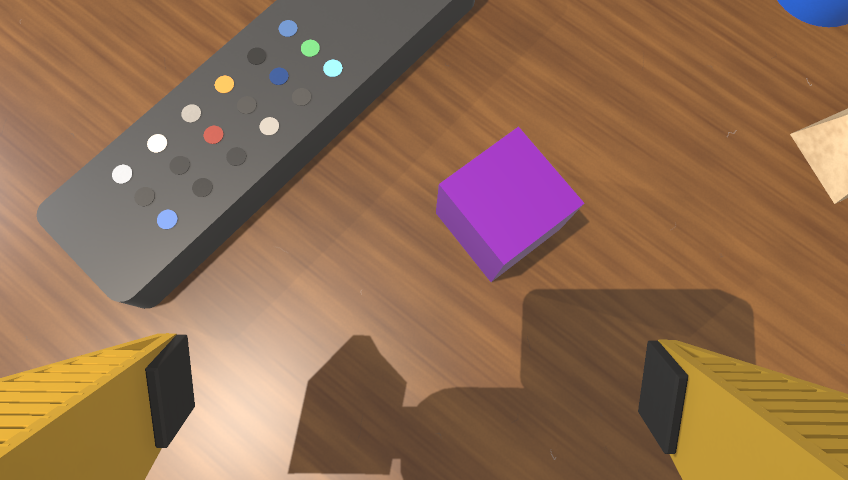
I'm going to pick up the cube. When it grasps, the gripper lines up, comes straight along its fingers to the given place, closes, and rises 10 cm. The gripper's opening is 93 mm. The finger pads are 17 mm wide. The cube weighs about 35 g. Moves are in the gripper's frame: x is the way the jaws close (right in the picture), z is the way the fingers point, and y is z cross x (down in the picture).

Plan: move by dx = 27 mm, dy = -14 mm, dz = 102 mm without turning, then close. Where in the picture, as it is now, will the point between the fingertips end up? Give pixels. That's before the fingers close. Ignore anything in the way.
(494, 201)

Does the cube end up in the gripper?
Yes

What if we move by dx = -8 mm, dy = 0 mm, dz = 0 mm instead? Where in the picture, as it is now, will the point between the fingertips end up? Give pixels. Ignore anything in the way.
(380, 372)
